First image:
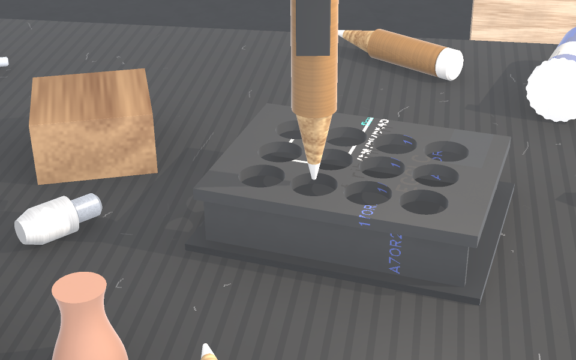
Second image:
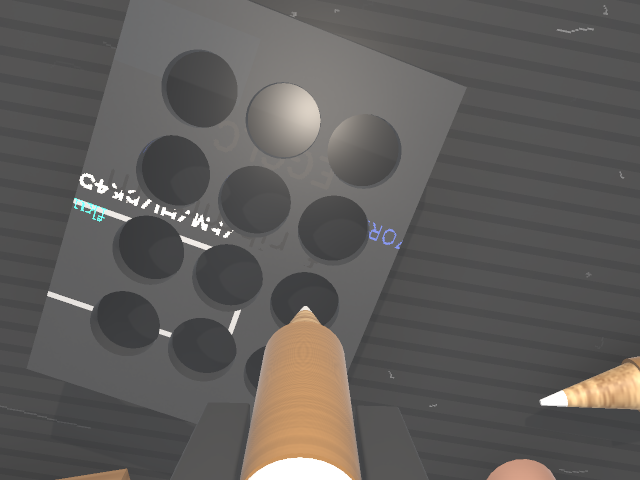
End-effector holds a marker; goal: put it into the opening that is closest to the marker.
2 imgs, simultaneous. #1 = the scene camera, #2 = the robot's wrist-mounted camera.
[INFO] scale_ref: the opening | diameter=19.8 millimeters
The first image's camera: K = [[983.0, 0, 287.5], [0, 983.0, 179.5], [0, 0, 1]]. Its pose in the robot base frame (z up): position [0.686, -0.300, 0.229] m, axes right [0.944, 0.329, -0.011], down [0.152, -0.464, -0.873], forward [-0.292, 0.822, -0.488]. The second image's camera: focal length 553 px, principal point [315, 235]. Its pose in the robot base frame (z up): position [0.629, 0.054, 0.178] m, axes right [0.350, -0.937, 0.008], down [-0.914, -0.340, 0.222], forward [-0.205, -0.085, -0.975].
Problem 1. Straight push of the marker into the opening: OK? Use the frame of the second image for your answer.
Yes. It's lined up and straight, so slide it straight in.
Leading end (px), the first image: [314, 178]
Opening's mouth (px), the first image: [313, 184]
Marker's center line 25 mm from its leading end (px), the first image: [314, 124]
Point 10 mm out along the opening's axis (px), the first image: [314, 162]
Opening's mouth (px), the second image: [304, 305]
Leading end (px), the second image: [305, 308]
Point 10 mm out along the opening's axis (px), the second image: [304, 318]
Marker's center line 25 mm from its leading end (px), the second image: [304, 346]
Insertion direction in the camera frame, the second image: [-0.01, -0.22, 0.98]
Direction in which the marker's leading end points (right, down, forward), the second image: [-0.01, -0.22, 0.98]
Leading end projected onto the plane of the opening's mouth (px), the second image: [305, 305]
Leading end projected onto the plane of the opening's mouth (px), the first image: [314, 184]
